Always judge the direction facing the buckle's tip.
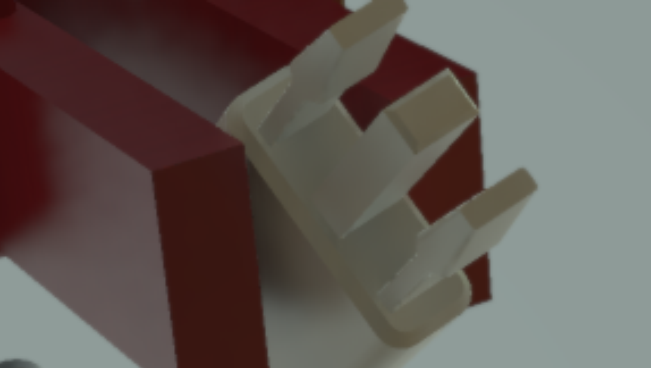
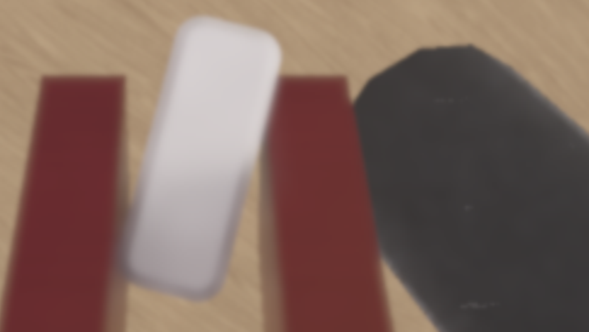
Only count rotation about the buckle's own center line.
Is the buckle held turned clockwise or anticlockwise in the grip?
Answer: Anticlockwise
